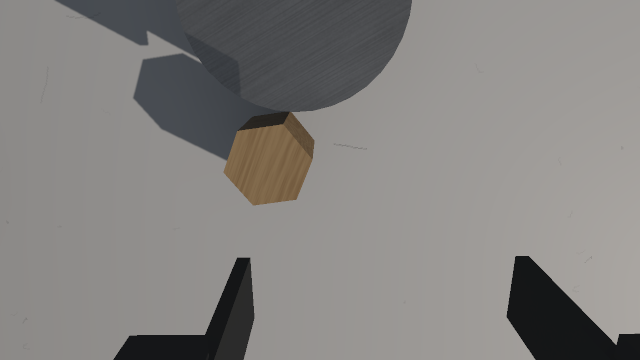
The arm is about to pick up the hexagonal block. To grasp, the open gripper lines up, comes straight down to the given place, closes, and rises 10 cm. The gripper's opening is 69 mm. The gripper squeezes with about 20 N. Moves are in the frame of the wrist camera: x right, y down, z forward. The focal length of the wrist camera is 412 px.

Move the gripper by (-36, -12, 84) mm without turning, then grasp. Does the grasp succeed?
No.

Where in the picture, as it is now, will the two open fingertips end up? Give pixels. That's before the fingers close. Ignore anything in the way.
(206, 214) and (352, 213)

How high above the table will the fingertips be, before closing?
14 mm

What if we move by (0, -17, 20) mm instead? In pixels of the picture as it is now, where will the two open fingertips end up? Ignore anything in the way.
(263, 218) and (479, 216)

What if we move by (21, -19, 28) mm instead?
(327, 209) and (533, 208)

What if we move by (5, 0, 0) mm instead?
(272, 287) and (528, 286)
